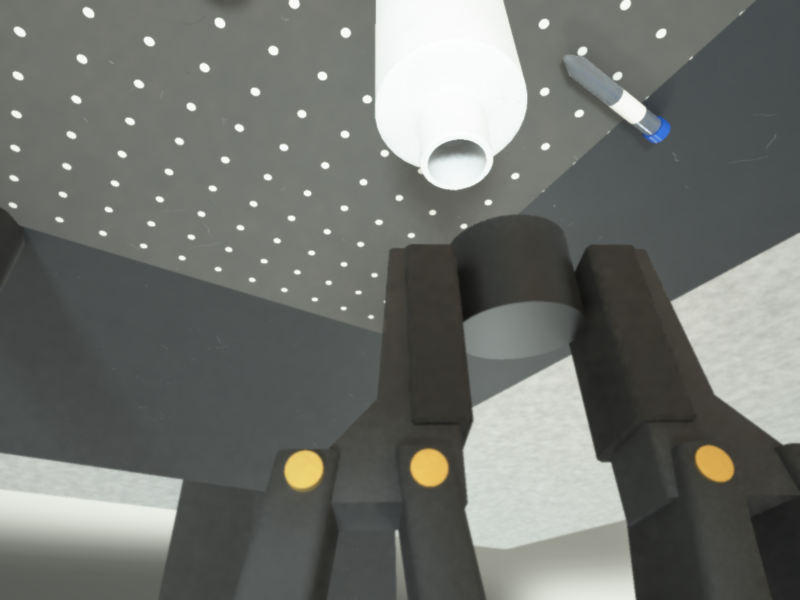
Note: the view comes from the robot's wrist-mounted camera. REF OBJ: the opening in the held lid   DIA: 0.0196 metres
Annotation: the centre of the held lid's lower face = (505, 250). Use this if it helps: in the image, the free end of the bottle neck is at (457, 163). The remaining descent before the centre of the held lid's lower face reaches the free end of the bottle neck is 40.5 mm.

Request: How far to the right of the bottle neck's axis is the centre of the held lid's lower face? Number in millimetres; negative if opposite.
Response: 7.3

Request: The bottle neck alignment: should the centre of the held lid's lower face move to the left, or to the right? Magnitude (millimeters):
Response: 7.3 mm left

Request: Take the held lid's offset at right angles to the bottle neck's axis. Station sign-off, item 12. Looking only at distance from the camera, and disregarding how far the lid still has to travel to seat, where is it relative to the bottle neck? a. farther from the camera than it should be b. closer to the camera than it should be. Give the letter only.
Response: b

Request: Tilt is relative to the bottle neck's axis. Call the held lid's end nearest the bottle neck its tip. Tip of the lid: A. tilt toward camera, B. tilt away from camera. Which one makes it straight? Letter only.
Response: B

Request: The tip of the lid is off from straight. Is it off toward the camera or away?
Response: toward
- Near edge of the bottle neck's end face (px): (451, 134)
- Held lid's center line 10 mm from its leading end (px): (512, 297)
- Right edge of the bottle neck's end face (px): (493, 156)
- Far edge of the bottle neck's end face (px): (461, 189)
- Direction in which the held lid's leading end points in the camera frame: [-0.04, -0.87, 0.49]
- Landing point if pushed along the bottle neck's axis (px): (481, 115)
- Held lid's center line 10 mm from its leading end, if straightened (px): (512, 294)
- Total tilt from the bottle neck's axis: 6°
